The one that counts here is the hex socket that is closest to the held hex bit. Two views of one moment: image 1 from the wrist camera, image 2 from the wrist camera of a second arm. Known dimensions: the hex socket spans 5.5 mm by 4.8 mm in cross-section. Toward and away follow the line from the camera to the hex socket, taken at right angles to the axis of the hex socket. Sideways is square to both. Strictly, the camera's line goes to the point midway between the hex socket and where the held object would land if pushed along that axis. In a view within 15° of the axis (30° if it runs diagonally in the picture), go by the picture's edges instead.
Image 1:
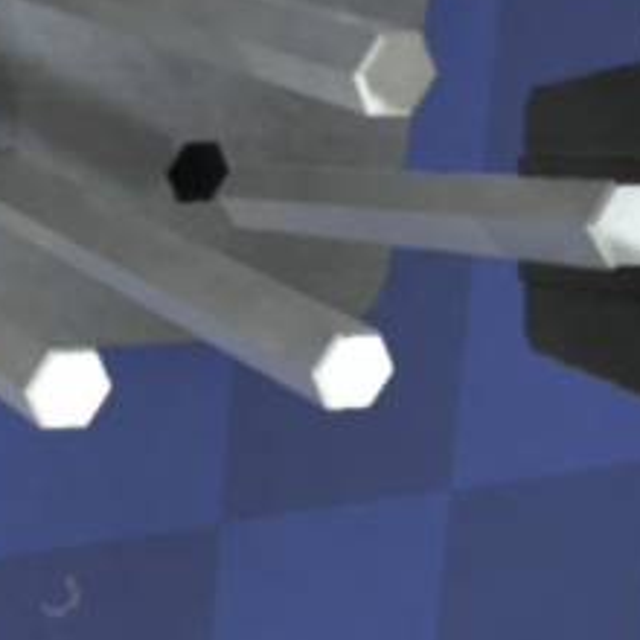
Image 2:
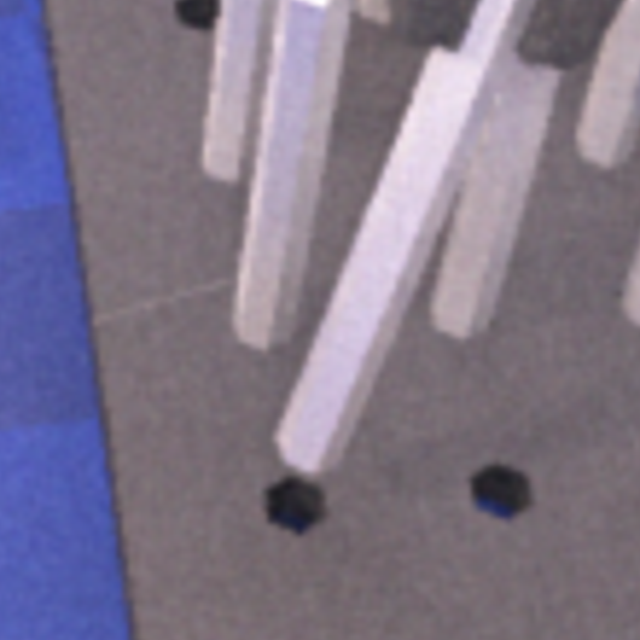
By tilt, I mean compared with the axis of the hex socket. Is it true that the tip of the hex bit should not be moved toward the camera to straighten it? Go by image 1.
No

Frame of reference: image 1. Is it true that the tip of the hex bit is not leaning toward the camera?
Yes

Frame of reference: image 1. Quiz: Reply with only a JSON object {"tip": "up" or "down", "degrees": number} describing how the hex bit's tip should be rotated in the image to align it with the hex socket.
{"tip": "up", "degrees": 8}

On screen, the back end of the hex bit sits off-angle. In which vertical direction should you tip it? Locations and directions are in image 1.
Down

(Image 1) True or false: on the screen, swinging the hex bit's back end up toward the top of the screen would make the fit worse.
True
